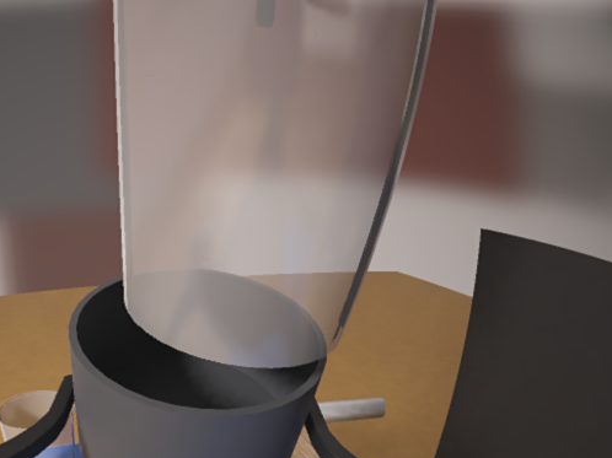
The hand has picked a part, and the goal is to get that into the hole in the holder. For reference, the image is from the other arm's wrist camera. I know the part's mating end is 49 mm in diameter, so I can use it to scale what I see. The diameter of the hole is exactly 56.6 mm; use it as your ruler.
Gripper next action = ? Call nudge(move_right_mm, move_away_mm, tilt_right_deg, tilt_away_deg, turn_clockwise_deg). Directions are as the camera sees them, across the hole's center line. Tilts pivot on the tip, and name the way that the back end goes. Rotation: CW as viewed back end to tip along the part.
nudge(-7.3, -0.1, -1, -3, 0)
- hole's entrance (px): (200, 323)
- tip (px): (235, 303)
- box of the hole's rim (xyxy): [76, 270, 319, 409]
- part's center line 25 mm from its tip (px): (252, 192)

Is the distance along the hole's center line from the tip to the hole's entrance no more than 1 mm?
no
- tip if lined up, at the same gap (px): (203, 298)
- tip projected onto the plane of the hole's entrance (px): (231, 328)
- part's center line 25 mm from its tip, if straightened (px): (251, 194)
